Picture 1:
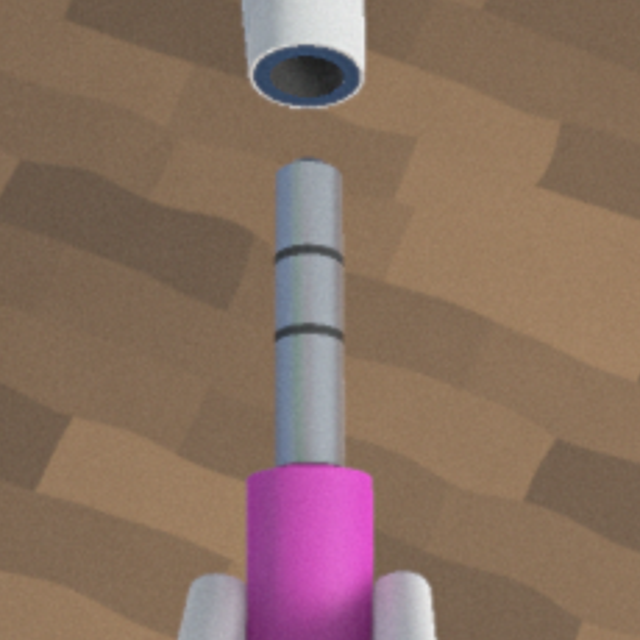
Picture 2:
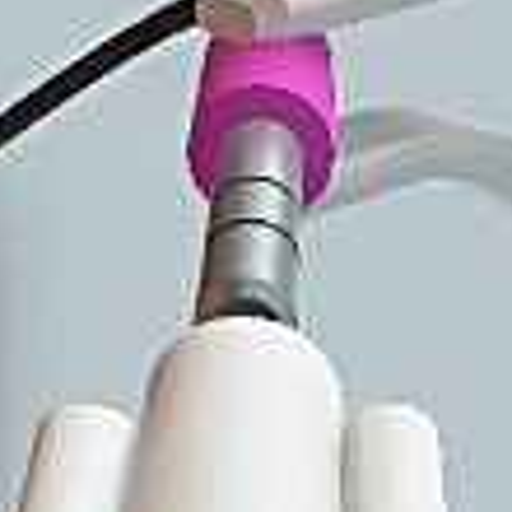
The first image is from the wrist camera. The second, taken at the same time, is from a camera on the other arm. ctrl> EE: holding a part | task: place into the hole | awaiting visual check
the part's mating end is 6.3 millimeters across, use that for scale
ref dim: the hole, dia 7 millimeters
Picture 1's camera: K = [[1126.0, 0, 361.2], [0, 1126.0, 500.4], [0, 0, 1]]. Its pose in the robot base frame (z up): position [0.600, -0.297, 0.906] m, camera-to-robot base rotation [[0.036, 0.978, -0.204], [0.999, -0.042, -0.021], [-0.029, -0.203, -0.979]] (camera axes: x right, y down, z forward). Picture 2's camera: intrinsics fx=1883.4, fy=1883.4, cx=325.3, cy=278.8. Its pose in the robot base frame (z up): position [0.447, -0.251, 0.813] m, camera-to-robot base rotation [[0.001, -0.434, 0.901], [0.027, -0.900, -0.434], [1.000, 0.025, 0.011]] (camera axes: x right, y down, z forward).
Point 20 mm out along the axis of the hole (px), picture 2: [255, 261]
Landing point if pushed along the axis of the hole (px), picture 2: [238, 404]
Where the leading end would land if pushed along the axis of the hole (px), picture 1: [308, 78]
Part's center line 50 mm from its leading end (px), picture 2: [268, 71]
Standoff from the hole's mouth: 9 mm
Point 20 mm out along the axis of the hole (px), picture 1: [307, 273]
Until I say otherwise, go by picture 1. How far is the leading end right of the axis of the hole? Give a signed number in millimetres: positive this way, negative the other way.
0
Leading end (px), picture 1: [308, 169]
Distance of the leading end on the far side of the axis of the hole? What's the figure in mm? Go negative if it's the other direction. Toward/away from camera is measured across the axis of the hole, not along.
0
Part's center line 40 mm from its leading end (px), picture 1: [309, 592]
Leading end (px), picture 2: [244, 330]
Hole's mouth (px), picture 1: [307, 77]
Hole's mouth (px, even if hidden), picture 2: [243, 406]
